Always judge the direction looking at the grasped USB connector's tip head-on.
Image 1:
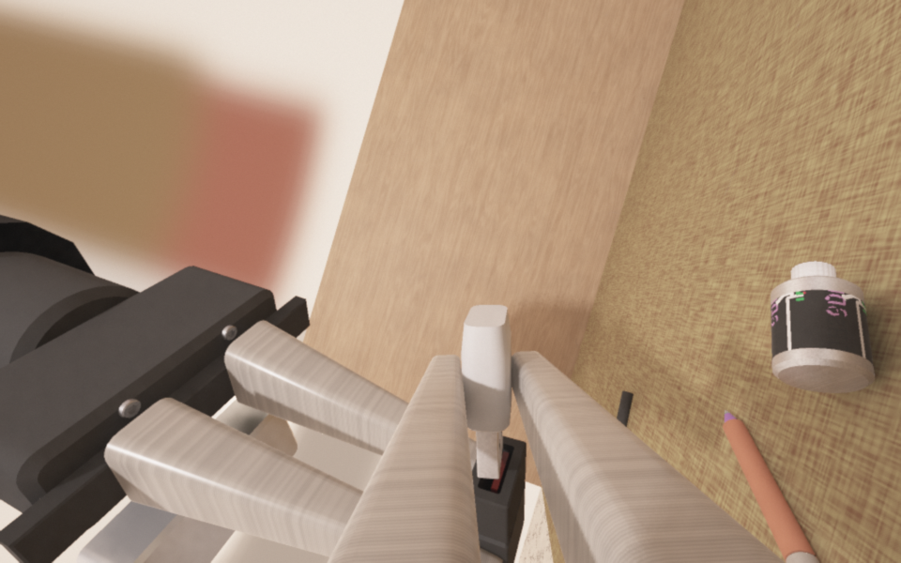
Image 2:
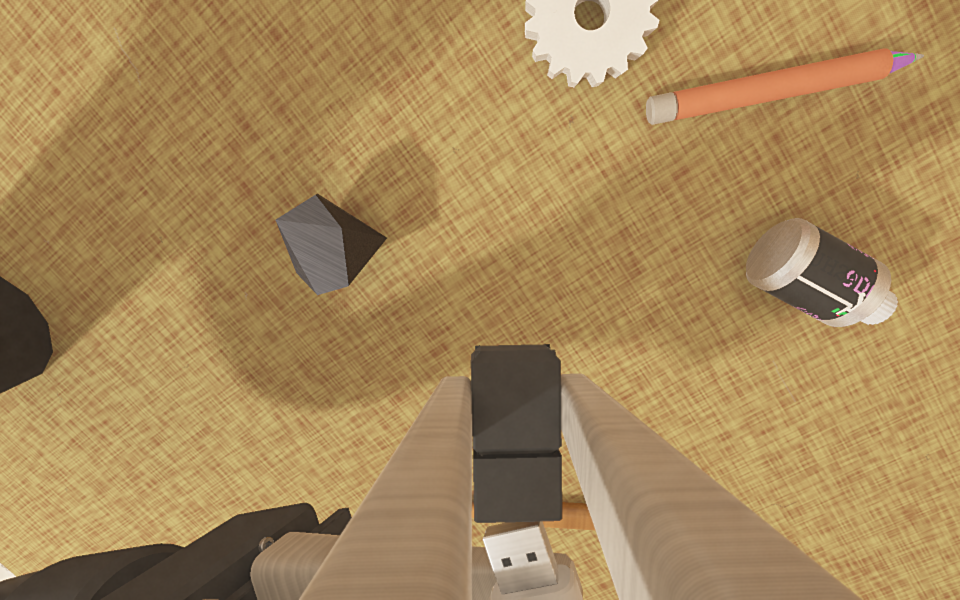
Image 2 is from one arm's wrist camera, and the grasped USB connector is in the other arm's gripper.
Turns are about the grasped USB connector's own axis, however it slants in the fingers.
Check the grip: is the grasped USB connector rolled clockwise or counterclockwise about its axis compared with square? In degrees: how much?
11° counterclockwise

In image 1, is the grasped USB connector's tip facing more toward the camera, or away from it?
Away

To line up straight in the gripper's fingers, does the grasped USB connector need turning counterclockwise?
No
